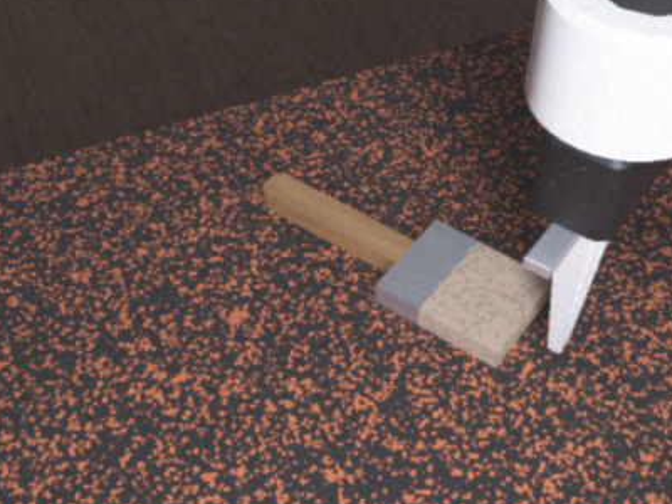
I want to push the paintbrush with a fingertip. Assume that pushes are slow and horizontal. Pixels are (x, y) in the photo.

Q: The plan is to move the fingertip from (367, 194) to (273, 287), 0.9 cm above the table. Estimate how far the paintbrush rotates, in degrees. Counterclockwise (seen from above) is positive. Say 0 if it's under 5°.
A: 42
